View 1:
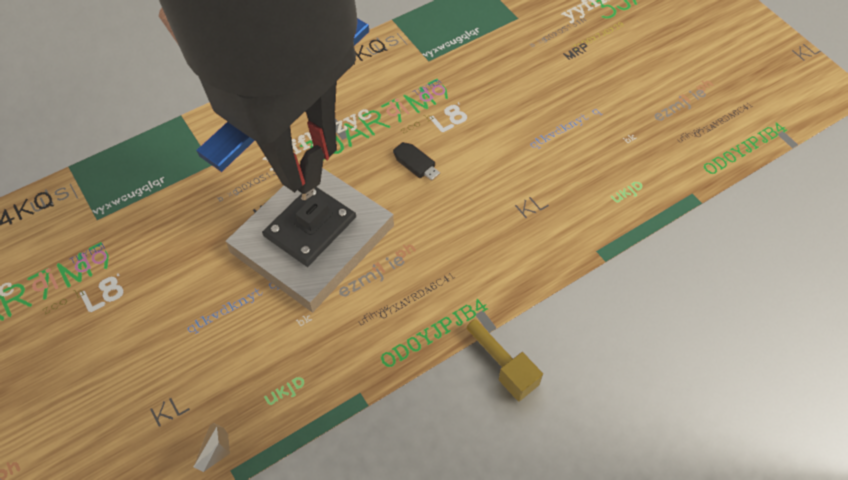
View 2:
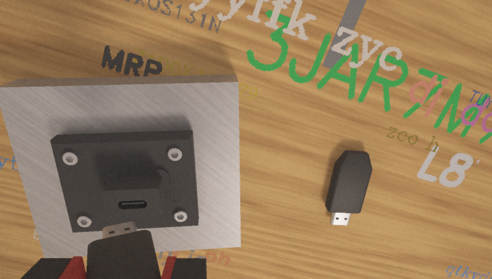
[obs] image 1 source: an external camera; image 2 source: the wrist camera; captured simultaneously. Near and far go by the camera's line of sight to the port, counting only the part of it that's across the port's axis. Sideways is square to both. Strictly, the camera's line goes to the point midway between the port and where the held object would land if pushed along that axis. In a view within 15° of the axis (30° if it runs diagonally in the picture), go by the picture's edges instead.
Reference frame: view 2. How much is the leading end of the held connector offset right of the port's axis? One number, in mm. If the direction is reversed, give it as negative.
-0.8
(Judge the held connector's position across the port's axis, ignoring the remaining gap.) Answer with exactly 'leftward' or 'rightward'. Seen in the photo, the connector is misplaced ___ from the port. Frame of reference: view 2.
leftward
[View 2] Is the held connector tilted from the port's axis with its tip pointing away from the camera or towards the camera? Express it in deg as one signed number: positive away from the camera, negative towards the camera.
8.2
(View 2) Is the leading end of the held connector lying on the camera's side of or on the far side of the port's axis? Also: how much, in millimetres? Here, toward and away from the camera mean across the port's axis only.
camera's side, 0.6 mm
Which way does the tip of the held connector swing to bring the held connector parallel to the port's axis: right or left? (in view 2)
right
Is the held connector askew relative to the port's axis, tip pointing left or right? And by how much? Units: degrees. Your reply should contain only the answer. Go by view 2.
left, 15.7°
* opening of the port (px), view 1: (311, 209)
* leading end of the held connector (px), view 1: (307, 196)
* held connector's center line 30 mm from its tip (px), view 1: (312, 153)
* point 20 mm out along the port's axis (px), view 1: (307, 188)
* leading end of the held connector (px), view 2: (119, 227)
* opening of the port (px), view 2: (132, 204)
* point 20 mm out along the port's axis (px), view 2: (112, 250)
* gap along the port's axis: 12.0 mm
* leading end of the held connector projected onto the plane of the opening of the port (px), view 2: (130, 202)
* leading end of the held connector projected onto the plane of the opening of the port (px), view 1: (310, 208)
